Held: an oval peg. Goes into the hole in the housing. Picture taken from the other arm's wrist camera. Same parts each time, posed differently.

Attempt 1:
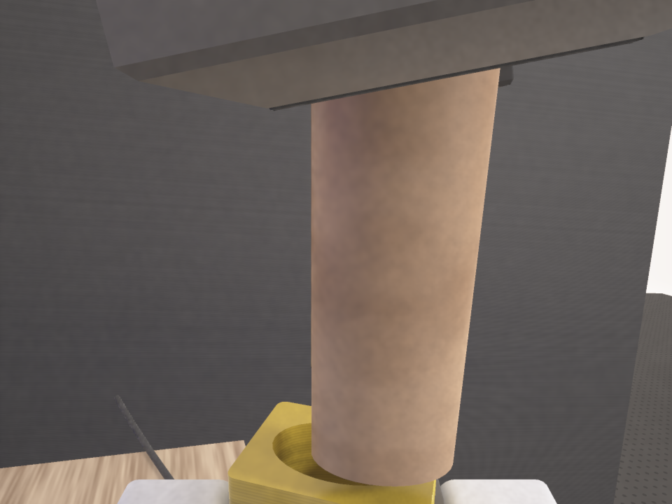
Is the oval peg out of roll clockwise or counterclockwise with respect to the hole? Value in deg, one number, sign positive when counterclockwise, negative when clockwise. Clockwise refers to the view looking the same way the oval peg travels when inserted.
12
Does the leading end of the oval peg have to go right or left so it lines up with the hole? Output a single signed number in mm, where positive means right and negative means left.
-4
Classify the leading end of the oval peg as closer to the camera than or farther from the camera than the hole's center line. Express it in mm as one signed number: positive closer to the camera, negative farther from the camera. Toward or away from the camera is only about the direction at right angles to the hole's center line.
4
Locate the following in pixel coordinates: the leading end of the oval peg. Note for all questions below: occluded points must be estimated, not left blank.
(381, 459)
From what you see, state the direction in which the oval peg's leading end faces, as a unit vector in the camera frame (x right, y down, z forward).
[-0.02, 0.95, 0.32]

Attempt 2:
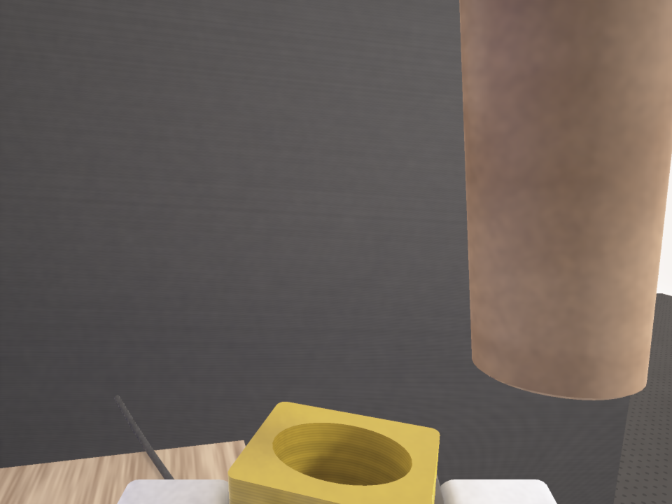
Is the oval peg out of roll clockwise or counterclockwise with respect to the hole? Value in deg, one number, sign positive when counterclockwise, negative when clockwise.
-12
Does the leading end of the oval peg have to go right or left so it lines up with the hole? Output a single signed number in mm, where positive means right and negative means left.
-18
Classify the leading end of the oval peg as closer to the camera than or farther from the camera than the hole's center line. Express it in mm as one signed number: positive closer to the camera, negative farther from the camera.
2
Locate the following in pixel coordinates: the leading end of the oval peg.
(552, 373)
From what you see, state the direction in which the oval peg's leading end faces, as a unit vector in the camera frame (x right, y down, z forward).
[0.13, 0.94, 0.33]

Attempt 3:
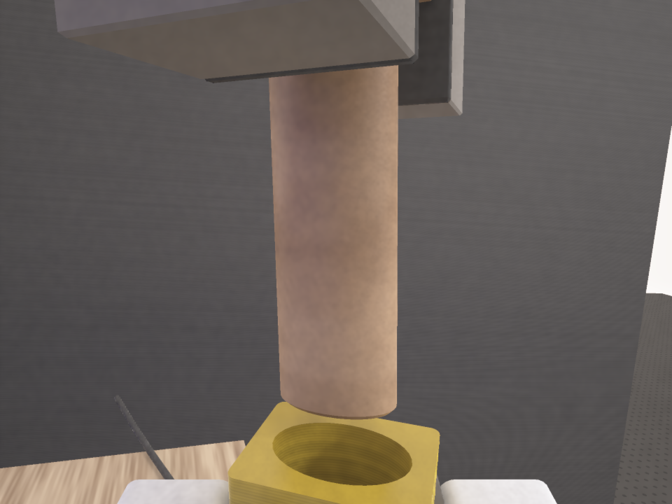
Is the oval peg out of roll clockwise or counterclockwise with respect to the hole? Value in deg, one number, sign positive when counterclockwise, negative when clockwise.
-4
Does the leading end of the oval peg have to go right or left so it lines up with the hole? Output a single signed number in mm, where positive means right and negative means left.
0
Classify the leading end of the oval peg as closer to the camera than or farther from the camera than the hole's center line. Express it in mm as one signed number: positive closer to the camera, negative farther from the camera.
-3
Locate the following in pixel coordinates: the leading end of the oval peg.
(337, 403)
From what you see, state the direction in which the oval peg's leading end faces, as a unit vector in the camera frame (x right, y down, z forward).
[0.02, 0.99, 0.16]
